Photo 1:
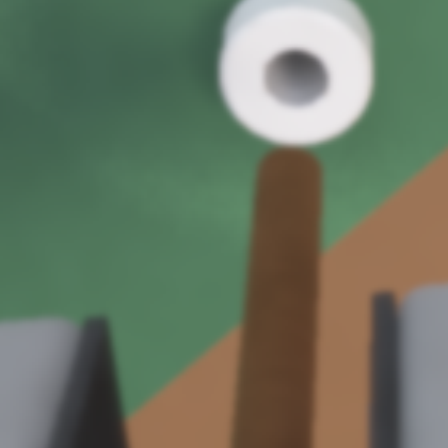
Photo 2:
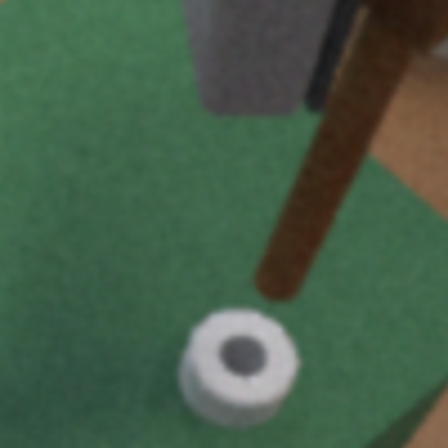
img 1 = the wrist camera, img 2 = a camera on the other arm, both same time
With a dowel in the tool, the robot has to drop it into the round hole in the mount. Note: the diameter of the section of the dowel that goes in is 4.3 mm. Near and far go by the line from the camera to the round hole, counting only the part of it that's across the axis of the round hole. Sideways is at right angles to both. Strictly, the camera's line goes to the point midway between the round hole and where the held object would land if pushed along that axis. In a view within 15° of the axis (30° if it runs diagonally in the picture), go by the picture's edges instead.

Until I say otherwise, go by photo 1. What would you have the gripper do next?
It's lined up and straight, so guide it straight in.
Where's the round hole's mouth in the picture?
(295, 79)
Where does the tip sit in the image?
(290, 173)
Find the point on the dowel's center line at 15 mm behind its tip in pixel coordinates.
(281, 298)
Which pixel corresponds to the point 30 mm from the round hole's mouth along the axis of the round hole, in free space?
(280, 313)
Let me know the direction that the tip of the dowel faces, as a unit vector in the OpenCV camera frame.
[-0.05, -0.51, 0.86]
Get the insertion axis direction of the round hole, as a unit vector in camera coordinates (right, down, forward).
[-0.05, -0.51, 0.86]
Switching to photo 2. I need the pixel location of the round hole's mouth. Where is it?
(243, 355)
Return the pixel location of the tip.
(276, 283)
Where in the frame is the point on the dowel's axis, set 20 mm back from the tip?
(336, 152)
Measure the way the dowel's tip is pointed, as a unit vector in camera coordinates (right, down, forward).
[0.00, 0.45, 0.89]
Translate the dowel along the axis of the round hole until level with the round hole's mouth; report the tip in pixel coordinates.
(243, 355)
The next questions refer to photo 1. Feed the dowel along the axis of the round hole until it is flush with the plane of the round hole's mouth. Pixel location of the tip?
(296, 79)
